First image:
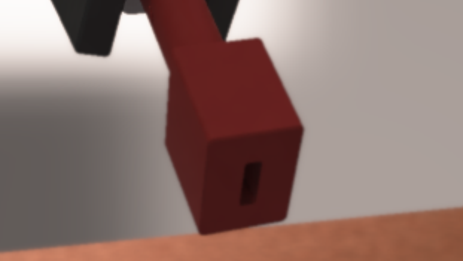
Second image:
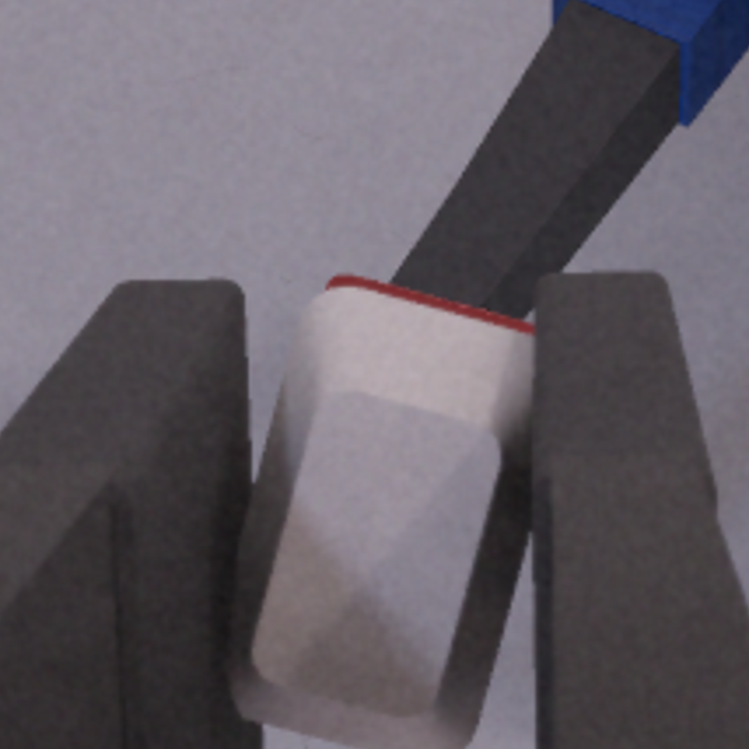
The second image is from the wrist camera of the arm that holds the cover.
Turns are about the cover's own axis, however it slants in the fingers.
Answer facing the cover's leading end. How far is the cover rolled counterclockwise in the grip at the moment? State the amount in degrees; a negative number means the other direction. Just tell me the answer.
16
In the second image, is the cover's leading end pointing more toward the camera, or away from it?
Away
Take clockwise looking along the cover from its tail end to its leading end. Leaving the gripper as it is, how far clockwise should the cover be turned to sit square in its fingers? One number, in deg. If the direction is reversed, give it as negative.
-16
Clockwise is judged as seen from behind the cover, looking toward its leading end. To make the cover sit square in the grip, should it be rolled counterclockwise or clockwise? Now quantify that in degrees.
Counterclockwise, 16°
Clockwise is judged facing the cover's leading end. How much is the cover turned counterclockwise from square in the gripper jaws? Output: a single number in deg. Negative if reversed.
16
